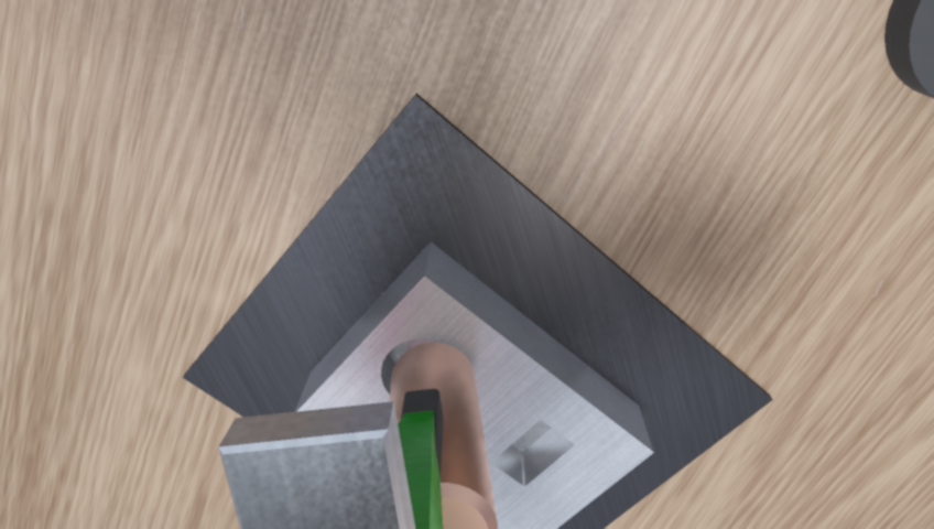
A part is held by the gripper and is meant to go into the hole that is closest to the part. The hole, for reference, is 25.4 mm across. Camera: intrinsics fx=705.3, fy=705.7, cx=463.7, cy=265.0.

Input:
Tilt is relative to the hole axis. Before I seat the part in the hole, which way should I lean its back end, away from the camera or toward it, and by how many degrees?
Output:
Away from the camera, by 7 degrees.

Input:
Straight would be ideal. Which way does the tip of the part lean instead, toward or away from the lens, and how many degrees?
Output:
Away from the lens, 7°

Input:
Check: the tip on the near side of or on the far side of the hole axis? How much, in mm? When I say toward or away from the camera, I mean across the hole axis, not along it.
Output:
near side, 0.8 mm

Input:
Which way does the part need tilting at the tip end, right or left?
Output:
Right

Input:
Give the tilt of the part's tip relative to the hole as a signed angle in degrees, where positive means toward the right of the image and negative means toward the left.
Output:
-4°
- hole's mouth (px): (423, 375)
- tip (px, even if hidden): (433, 377)
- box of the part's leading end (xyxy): [398, 345, 467, 407]
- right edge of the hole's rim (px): (466, 380)
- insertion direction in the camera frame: [0.03, -0.43, 0.90]
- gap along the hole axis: 1.5 mm
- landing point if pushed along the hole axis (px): (433, 374)
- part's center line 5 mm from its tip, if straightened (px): (431, 387)
